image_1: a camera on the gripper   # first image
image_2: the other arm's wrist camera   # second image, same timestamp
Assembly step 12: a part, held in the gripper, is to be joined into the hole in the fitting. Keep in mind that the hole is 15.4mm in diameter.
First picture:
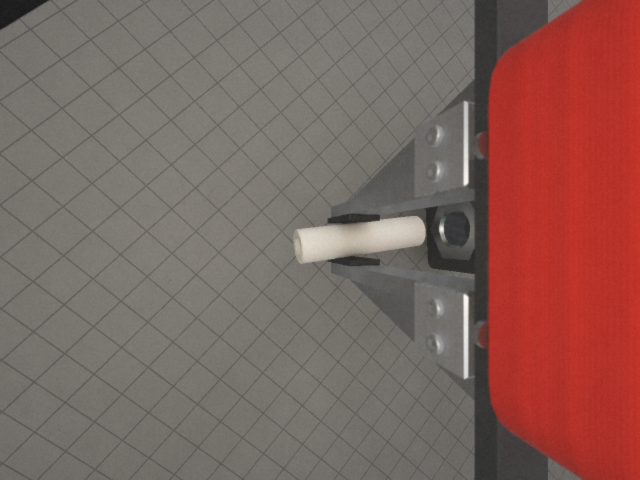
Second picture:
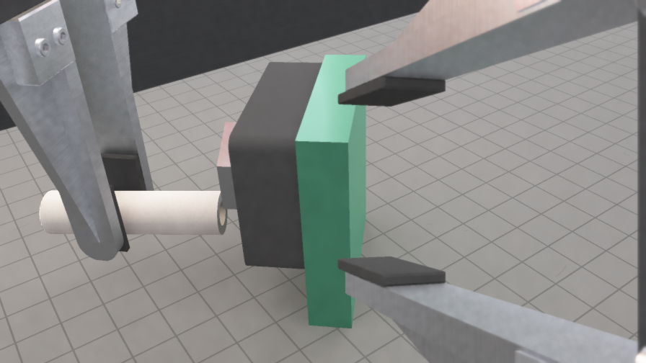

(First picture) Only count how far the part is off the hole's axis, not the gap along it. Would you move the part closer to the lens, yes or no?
Yes
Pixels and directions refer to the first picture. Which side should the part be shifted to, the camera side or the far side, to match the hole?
The camera side, 19.2 mm.
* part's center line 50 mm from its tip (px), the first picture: (320, 243)
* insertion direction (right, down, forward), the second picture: [0.99, 0.04, -0.13]
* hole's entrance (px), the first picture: (453, 228)
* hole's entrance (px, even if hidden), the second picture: (231, 164)
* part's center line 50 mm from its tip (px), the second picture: (79, 212)
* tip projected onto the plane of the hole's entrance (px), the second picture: (238, 213)
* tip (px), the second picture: (222, 212)
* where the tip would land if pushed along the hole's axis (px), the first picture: (425, 230)
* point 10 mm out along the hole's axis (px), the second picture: (201, 163)
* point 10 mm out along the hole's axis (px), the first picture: (434, 229)
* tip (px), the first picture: (415, 230)
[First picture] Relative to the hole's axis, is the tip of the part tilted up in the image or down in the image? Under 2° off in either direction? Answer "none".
up
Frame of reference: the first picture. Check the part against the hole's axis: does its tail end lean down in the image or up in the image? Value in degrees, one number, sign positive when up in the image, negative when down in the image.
-4
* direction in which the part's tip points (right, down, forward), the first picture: [0.94, -0.12, 0.31]
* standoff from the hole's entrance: 5.5 mm
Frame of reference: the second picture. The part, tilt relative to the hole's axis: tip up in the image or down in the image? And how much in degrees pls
up, 2°
